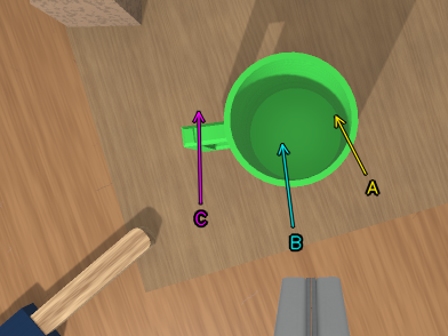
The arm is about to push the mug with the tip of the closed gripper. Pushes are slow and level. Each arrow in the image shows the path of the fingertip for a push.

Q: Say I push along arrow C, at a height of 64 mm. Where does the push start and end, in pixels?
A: From [200, 203] to [198, 112]

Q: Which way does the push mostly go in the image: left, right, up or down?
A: up

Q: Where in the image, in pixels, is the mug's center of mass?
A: [284, 130]

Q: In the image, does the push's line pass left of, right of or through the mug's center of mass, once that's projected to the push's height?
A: Left of it

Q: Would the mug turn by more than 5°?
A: Yes
